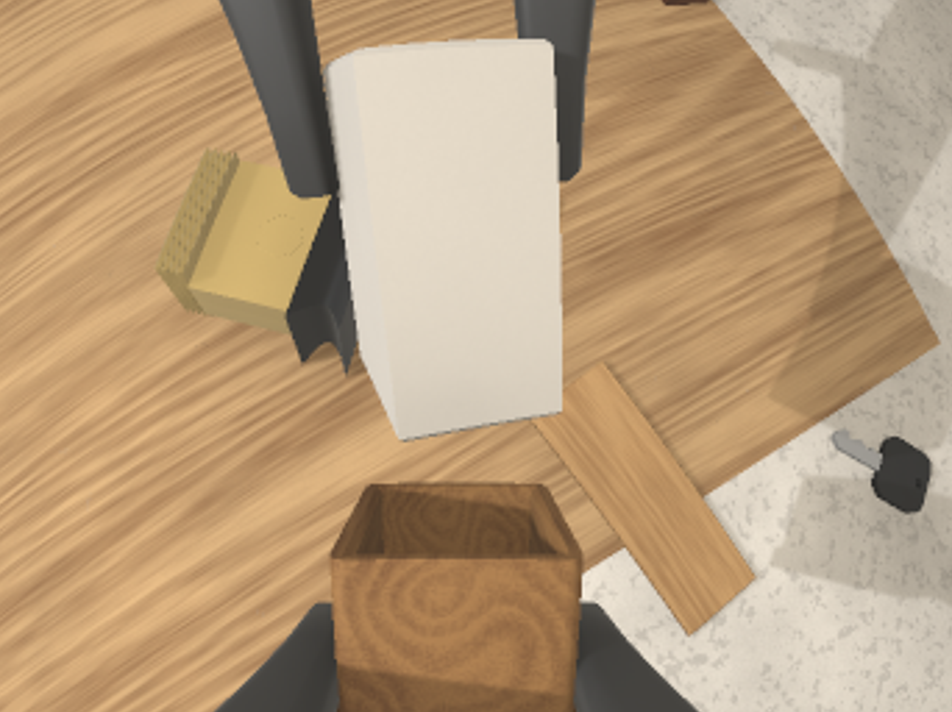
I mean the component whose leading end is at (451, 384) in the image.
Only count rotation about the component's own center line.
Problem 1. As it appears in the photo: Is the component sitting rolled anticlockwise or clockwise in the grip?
Anticlockwise

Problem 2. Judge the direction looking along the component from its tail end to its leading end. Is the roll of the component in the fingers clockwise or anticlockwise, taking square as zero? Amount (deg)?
Anticlockwise, 29°
